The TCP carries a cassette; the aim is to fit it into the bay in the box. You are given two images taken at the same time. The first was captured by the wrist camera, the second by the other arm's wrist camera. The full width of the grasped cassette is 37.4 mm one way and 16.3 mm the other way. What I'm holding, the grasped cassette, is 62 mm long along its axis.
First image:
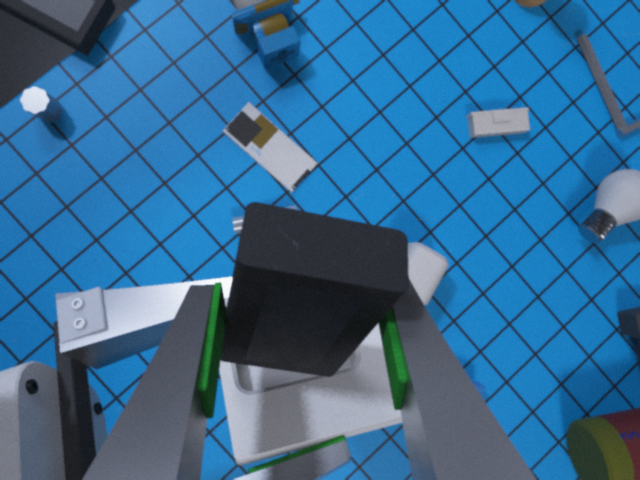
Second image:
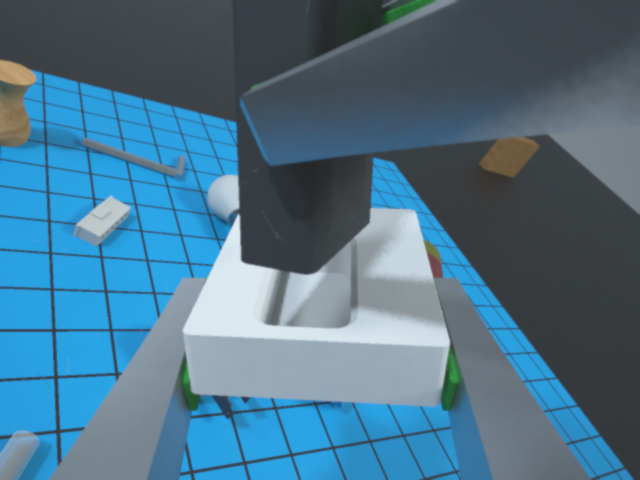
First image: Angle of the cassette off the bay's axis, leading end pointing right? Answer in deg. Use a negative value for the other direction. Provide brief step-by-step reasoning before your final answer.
Leading end at (279, 344)
50 mm back along its center line: (314, 271)
If it were straight, that would be at (287, 275)
The difference has a component of 26.4 px right
At about 4.27 px/mm, that's 26.4 / 4.27 = 6.2 mm
Its back end leans asin(6.2 / 50) = 7° that way, so its leading end points left
Final answer: -7
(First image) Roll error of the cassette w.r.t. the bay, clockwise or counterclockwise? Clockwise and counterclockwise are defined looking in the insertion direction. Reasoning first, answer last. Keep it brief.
Across its leading end, its midline runs from (220, 335) to (336, 353)
Matched to the bay, that would run from (220, 355) to (334, 334)
So it's rolled about 19° clockwise
Final answer: Clockwise
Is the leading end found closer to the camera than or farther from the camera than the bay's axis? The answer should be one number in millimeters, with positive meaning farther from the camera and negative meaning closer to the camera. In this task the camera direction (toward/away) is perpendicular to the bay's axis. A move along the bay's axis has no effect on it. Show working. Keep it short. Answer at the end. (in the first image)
The first image: leading end at (279, 344), bay at (294, 350)
The second image: leading end at (312, 239), bay at (310, 272)
Let g be the gap along the axis, d the offset away from the first image's camera, and s the offset to the right in the first image
s ≈ -5.2 mm
In the first image it looks 0.8 mm out along the axis: 0.31 g + 0.95 d + 0.04 s = 0.8
In the second image it looks 7.2 mm out along the axis: 0.86 g + 0.22 d + 0.47 s = 7.2
Solving: g = 11.9 mm, d = -2.8 mm
Final answer: -2.8
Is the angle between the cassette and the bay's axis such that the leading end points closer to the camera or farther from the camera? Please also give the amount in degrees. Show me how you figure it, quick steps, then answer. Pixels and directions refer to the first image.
Leading end at (279, 344)
50 mm back along its center line: (314, 271)
If it were straight, that would be at (287, 275)
The difference has a component of 8.9 px farther from the camera
At about 3.83 px/mm, that's 8.9 / 3.83 = 2.3 mm
Its back end leans asin(2.3 / 50) = 3° that way, so its leading end points closer to the camera
Final answer: 3° closer
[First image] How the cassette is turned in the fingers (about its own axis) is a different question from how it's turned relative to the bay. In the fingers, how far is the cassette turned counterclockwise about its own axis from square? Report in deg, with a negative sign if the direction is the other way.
-7
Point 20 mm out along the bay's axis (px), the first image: (298, 330)
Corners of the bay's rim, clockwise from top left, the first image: (230, 336), (343, 312), (359, 364), (240, 392)
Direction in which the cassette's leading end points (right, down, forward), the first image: [-0.23, 0.51, 0.83]
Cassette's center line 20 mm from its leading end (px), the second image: (313, 148)
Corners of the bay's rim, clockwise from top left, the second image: (281, 233), (351, 235), (350, 325), (256, 320)
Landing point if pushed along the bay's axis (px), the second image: (312, 285)
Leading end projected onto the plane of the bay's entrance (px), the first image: (278, 356)
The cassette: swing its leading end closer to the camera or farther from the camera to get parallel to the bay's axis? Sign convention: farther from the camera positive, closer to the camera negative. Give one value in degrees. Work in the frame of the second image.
8
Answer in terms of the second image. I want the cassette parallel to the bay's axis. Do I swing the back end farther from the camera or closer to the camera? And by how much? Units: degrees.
8° closer
